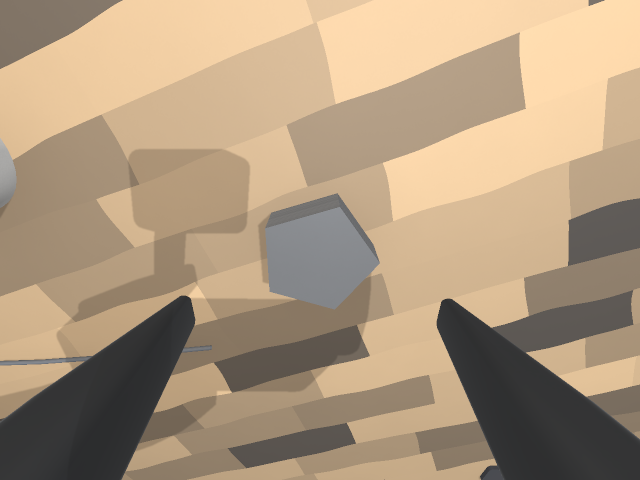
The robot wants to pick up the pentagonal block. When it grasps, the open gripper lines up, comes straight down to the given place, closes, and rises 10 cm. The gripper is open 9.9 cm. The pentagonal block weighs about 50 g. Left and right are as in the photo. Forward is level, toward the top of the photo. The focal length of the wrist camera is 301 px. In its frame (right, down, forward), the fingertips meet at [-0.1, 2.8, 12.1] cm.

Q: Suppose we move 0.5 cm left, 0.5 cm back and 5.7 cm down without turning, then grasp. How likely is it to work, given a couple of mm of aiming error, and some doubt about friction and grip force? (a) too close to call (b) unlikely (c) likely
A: c
